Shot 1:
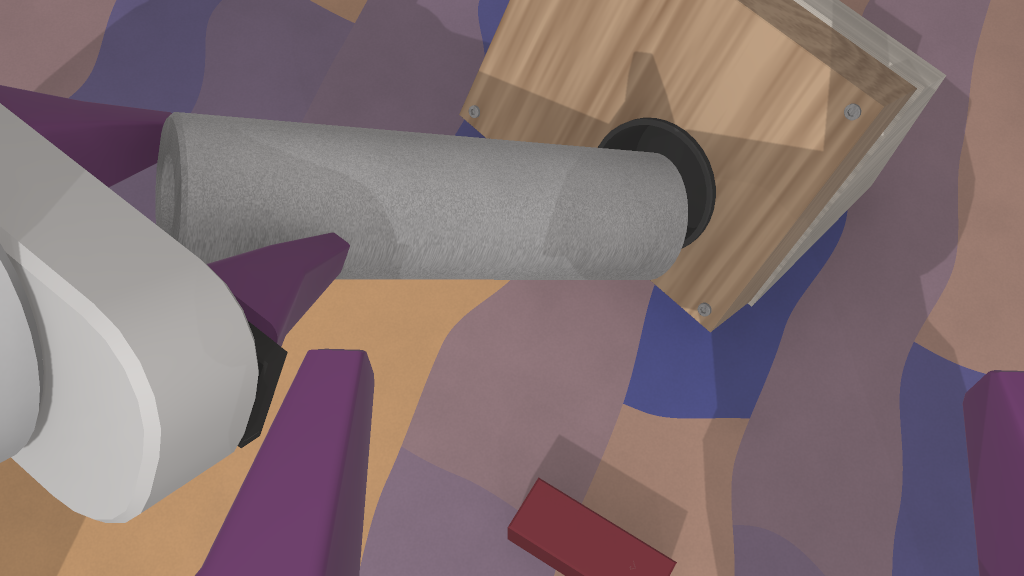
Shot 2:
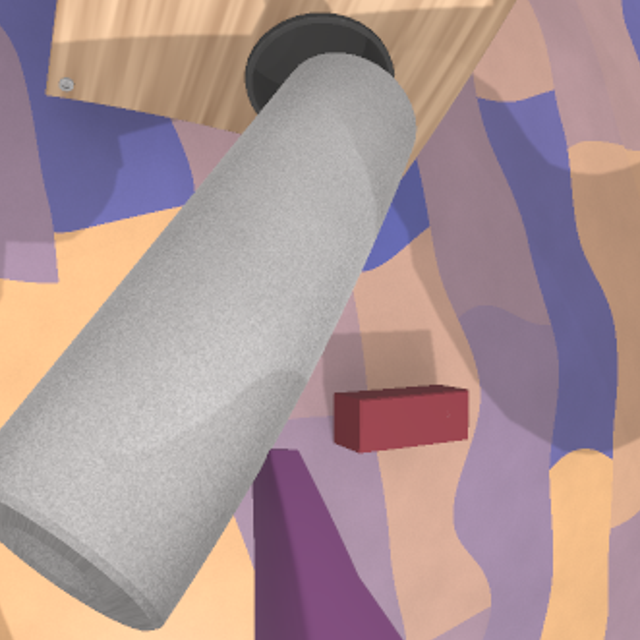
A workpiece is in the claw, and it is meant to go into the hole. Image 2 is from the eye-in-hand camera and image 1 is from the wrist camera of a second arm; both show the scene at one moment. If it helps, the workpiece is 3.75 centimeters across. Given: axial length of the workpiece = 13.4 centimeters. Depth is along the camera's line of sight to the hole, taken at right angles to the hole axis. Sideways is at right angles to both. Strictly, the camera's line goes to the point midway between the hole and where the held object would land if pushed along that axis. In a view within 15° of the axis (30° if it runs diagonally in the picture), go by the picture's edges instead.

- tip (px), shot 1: [647, 216]
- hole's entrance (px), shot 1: [648, 188]
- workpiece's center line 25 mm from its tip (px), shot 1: [575, 213]
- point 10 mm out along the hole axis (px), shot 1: [631, 196]
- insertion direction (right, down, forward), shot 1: [0.59, -0.31, 0.75]
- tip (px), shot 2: [348, 118]
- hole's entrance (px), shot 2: [321, 84]
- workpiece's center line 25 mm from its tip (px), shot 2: [321, 164]
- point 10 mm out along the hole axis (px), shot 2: [328, 105]
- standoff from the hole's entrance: 9.1 mm
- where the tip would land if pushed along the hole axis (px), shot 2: [341, 98]
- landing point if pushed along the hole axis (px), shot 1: [661, 209]
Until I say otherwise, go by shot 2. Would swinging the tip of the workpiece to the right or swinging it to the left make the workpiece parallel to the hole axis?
left
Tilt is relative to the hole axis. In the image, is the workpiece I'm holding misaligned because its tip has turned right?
Yes
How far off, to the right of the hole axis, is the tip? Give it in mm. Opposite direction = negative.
4.0
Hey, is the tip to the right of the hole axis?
yes
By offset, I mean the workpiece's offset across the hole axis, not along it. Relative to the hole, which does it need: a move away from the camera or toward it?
toward
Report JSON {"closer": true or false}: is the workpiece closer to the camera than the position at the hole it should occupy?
{"closer": false}
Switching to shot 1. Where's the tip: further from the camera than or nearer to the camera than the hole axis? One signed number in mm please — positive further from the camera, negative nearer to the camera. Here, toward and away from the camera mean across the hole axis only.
-1.2
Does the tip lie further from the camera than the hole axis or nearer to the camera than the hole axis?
nearer
